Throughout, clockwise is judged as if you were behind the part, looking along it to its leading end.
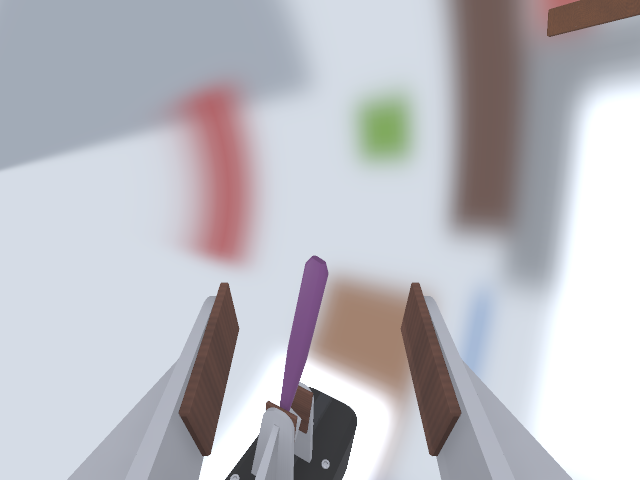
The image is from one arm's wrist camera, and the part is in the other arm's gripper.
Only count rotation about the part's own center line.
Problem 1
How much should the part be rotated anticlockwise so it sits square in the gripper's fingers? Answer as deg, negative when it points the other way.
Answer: -15.7
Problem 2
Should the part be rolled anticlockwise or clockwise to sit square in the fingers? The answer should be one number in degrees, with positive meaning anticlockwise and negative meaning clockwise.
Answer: -15.7
